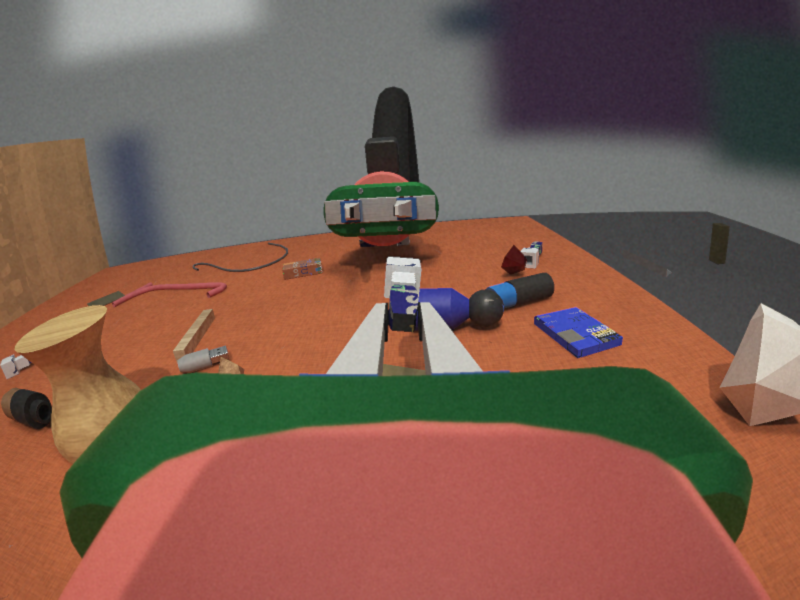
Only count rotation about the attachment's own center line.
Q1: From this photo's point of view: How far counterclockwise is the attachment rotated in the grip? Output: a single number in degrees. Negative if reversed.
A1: -5
